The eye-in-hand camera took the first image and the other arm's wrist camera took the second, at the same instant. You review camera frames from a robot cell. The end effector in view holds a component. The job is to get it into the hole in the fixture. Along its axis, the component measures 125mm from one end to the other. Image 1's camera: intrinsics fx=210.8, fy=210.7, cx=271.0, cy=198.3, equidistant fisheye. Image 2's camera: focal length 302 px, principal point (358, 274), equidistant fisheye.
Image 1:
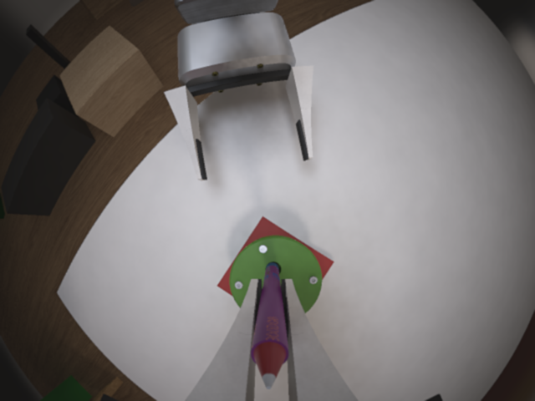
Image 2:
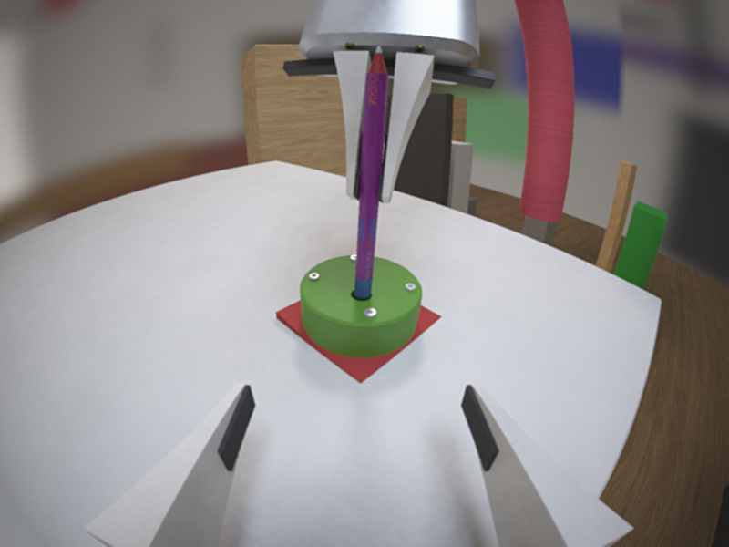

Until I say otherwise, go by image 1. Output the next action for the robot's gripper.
It's lined up and straight, so guide it straight in.
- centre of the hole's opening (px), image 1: (273, 269)
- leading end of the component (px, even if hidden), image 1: (272, 268)
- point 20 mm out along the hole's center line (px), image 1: (273, 275)
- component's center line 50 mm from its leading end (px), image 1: (271, 287)
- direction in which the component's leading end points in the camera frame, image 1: [0.01, 0.13, 0.99]
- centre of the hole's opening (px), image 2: (361, 294)
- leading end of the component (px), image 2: (362, 294)
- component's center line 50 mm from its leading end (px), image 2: (368, 208)
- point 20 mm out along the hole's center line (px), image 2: (363, 263)
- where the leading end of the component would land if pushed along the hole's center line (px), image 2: (362, 295)
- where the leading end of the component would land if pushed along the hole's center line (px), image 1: (272, 268)
